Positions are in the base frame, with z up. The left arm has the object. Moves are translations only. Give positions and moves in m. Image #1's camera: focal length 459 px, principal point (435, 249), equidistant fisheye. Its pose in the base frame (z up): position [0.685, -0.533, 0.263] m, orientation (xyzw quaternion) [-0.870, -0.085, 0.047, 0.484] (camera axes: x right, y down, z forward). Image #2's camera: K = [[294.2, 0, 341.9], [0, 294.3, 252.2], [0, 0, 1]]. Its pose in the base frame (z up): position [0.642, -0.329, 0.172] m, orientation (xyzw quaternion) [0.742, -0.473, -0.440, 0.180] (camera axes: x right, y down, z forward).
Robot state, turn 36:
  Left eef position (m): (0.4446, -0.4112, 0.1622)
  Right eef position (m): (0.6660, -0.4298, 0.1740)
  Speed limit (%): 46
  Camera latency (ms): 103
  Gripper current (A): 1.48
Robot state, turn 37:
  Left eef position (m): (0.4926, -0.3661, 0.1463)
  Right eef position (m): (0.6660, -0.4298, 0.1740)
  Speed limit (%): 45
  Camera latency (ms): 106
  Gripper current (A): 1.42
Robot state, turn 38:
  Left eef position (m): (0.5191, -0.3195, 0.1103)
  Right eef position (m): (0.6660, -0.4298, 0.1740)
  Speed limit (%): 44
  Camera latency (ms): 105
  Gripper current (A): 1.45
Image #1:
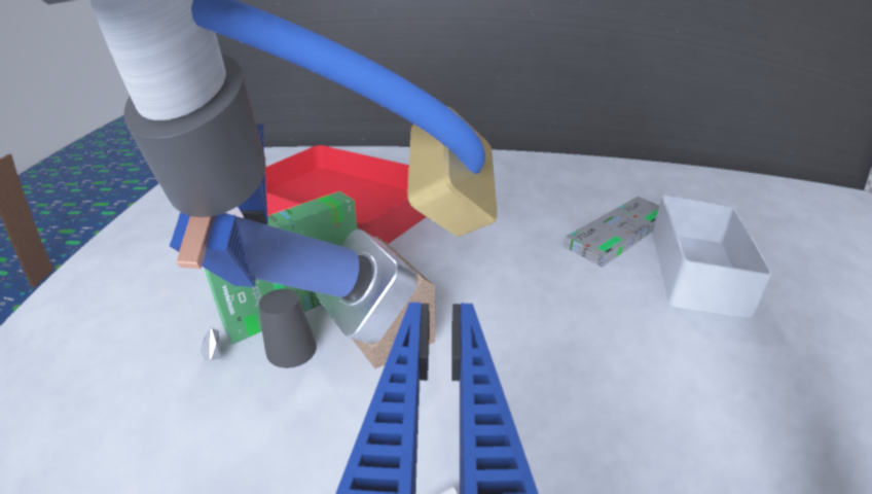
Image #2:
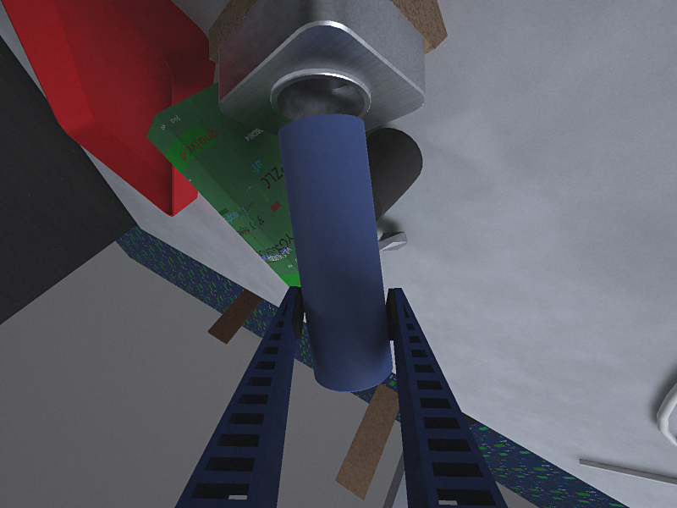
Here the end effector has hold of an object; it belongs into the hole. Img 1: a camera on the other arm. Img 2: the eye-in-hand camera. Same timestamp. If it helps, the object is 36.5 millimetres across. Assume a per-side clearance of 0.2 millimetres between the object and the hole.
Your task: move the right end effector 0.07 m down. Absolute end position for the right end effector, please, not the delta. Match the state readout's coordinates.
(0.6660, -0.4298, 0.1040)
